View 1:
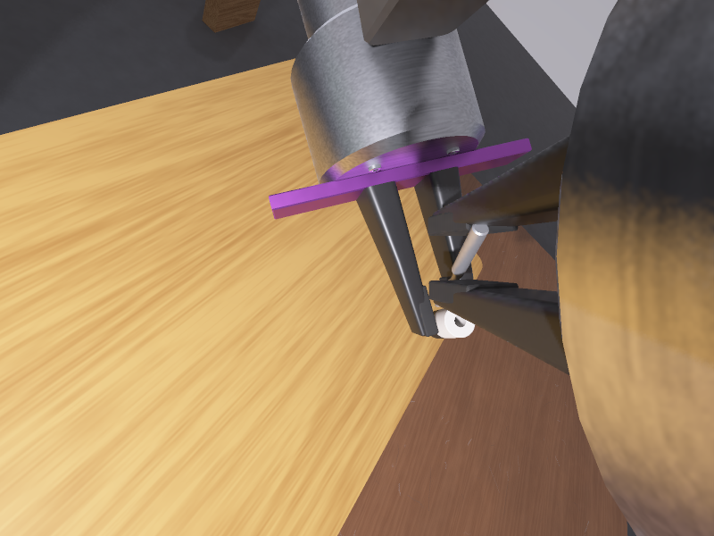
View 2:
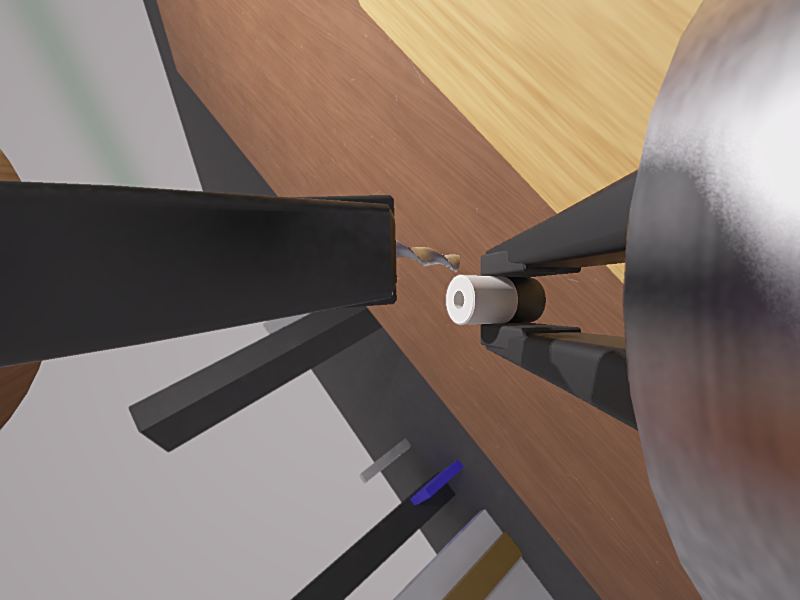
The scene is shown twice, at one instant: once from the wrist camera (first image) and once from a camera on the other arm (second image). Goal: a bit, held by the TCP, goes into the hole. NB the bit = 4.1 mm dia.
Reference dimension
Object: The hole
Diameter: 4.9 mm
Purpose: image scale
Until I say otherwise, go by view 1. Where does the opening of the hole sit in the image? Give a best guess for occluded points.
(460, 321)

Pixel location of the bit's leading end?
(440, 304)

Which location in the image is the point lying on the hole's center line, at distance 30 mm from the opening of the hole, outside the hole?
(501, 314)

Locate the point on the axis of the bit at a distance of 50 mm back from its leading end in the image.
(478, 231)

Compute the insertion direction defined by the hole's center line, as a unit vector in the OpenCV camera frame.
[-0.14, 0.22, 0.97]

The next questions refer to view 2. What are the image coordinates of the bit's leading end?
(456, 263)

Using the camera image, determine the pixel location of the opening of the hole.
(458, 300)

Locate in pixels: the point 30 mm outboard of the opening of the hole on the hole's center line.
(347, 300)

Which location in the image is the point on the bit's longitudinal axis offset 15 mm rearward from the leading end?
(409, 253)

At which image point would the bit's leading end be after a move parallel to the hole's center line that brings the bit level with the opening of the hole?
(479, 264)

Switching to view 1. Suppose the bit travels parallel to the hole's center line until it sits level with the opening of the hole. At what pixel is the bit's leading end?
(433, 306)

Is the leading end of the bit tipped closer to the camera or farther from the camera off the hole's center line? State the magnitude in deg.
farther, 6°

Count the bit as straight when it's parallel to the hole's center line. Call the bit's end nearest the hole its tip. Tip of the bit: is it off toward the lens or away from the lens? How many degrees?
Away from the lens, 6°

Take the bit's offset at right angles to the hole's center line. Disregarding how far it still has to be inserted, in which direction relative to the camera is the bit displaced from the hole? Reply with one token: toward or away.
toward

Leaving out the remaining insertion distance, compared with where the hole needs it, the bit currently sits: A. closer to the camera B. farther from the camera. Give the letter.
A

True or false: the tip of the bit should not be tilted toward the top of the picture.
False

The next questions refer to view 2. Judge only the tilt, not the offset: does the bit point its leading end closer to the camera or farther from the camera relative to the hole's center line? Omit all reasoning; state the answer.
farther

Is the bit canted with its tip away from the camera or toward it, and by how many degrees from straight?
Tip away from the camera, 16°
